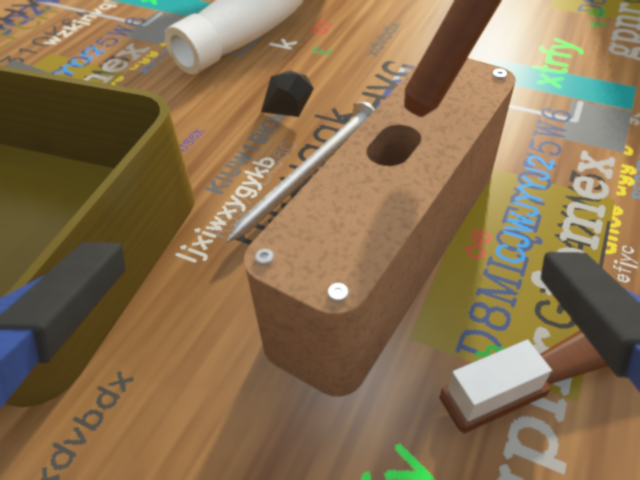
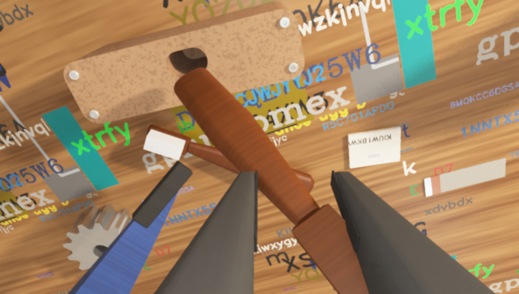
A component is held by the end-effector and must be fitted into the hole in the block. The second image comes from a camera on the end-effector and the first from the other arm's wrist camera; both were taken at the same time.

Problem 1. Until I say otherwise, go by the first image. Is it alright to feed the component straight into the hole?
Not yet. Tilt the component's tail end 24° to the left and 19° toward the viewer, pivoting on its leading end. Roll it 9° clockwise, as seen from its tail end. Shift the component 5 mm to the left. Then push it straight in.

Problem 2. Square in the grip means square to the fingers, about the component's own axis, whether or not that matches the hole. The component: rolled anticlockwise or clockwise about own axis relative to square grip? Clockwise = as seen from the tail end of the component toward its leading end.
Anticlockwise
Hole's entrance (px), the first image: [394, 144]
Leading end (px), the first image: [415, 109]
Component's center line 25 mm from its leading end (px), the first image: [470, 14]
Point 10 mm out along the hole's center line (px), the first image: [396, 113]
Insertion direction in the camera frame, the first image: [0.04, 0.66, 0.75]
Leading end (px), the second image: [189, 79]
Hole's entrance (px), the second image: [186, 62]
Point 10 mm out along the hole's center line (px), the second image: [182, 68]
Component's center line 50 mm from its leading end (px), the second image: [244, 143]
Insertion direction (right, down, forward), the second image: [-0.01, -0.48, 0.88]
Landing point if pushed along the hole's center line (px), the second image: [193, 71]
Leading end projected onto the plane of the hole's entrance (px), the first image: [411, 146]

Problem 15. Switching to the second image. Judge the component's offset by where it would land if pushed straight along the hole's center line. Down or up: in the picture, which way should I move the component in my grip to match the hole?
up

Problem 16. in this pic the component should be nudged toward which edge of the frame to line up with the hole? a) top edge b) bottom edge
a
